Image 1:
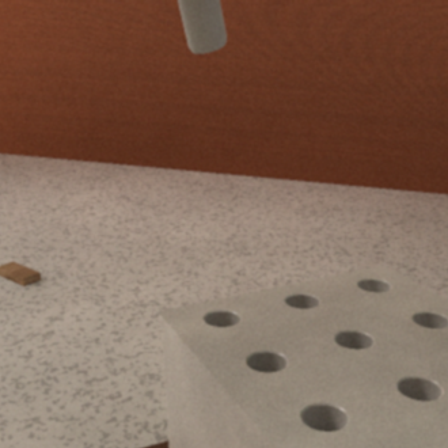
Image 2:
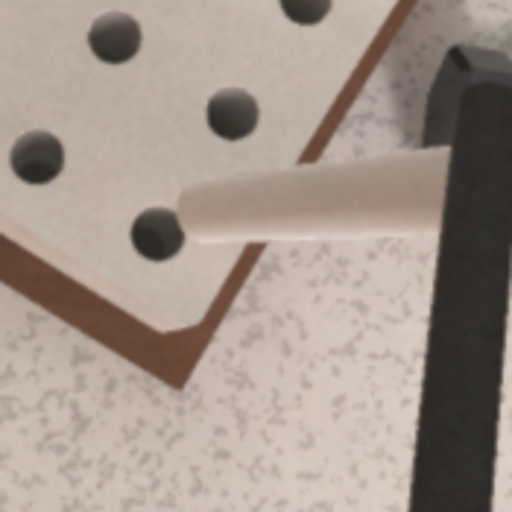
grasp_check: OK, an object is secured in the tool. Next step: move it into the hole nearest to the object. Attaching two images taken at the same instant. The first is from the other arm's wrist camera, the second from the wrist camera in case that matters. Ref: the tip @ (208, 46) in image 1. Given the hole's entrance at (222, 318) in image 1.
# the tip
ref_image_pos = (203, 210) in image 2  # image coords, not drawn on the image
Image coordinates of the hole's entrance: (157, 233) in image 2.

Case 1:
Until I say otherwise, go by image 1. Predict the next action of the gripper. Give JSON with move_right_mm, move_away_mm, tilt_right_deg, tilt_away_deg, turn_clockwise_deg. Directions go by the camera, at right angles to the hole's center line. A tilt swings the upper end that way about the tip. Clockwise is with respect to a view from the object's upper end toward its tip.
{"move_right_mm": 2.6, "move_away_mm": -1.1, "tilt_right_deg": 12, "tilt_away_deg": 12, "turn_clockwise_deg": 0}
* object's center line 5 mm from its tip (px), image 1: (203, 21)
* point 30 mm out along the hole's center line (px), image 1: (221, 212)
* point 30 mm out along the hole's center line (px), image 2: (173, 217)
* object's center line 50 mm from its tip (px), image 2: (391, 195)
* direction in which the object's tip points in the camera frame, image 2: [-0.64, -0.01, 0.77]
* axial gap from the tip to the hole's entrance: 66.8 mm
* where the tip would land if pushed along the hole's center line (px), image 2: (161, 248)
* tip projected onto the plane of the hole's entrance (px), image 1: (213, 316)
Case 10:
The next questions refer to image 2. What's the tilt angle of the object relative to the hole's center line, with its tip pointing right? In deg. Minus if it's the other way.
-17
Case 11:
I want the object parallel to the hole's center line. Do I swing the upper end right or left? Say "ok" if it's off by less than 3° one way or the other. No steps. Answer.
left
